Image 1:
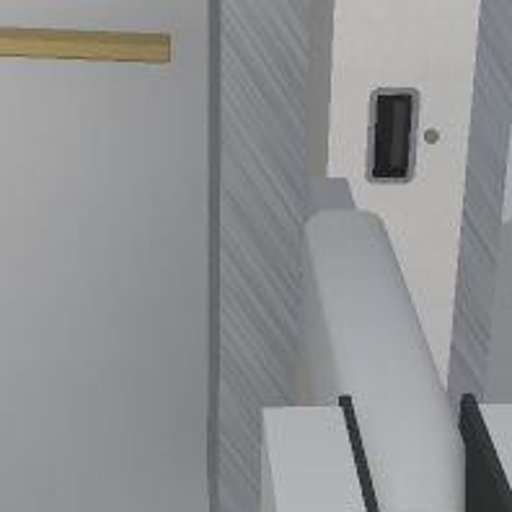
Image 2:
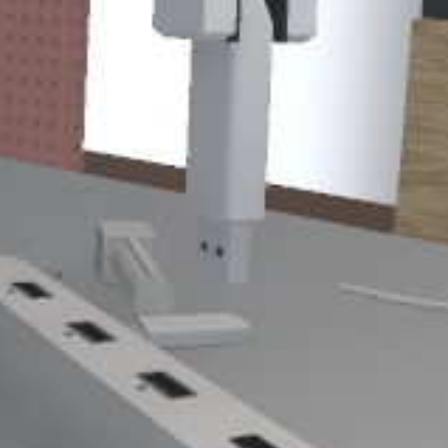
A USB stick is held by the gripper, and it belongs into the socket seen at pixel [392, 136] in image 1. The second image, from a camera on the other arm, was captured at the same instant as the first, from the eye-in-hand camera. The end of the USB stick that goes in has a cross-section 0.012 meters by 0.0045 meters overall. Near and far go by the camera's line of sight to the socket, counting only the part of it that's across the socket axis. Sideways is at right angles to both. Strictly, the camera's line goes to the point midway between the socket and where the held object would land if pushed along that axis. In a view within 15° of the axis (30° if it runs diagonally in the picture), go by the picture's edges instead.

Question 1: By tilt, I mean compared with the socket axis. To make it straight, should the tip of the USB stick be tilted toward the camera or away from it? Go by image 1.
The tip should be tilted 2° away from the camera.
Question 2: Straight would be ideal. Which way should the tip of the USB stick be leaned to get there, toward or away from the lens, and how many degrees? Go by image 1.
Away from the lens, 2°
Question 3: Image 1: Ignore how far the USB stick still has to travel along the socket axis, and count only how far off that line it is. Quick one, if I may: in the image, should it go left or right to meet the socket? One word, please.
right
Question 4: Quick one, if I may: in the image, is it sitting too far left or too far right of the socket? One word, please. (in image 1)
left
